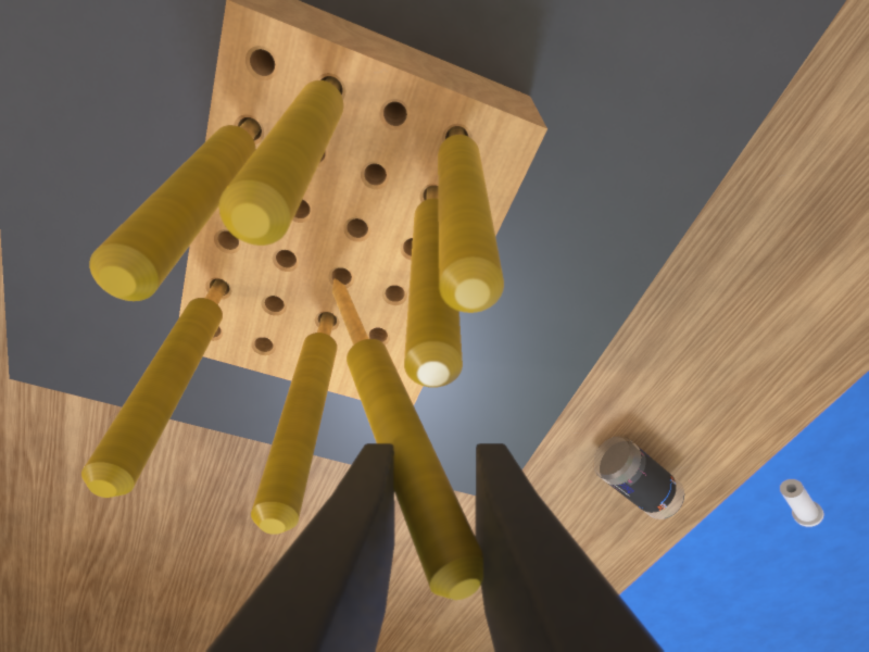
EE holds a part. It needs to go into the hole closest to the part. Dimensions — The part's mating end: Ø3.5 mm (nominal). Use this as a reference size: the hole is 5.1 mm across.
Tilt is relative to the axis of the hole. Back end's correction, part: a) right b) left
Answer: b
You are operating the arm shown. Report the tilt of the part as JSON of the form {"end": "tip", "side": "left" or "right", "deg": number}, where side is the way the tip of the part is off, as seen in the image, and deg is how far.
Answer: {"end": "tip", "side": "left", "deg": 19}
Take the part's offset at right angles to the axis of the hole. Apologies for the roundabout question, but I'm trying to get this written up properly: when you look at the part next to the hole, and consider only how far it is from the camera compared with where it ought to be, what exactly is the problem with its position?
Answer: It's too close to the camera
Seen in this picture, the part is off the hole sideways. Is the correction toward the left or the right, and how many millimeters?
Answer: Toward the right, 1 mm
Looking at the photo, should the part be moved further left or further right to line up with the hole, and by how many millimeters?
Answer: Further right, 1 mm
